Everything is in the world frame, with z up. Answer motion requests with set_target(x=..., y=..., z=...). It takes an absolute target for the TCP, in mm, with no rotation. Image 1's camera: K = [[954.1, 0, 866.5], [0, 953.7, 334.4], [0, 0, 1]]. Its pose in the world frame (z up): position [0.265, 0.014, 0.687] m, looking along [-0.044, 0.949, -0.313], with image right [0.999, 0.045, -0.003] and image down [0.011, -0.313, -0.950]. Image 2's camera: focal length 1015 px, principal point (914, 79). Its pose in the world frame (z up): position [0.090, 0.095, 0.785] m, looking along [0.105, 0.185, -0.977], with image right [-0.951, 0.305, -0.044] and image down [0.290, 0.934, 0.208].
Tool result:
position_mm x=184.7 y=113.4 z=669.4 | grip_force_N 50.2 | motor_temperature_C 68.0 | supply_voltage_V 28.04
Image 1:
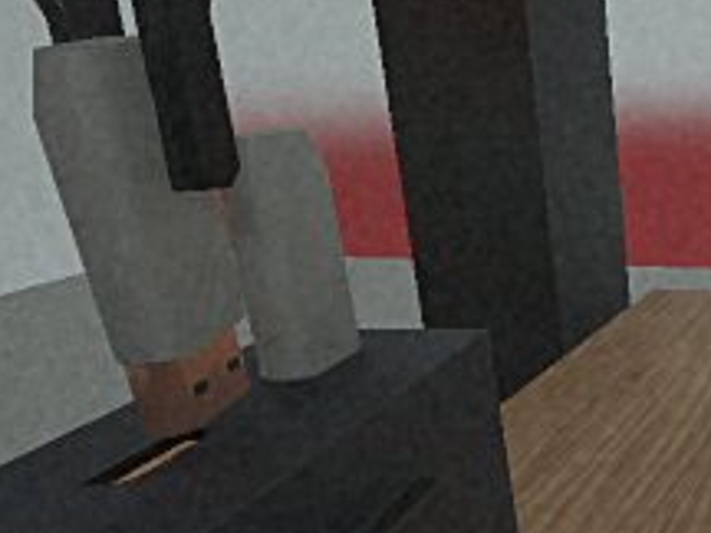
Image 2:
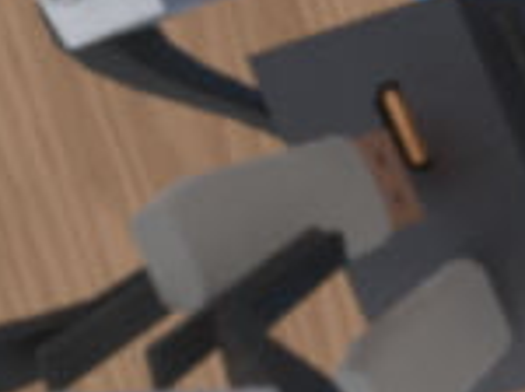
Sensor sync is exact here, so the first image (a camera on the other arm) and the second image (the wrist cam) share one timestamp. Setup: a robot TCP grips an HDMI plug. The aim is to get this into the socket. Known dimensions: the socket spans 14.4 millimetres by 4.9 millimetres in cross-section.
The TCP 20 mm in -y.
set_target(x=184.7, y=93.4, z=669.4)
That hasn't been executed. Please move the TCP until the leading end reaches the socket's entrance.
set_target(x=182.4, y=107.1, z=666.4)
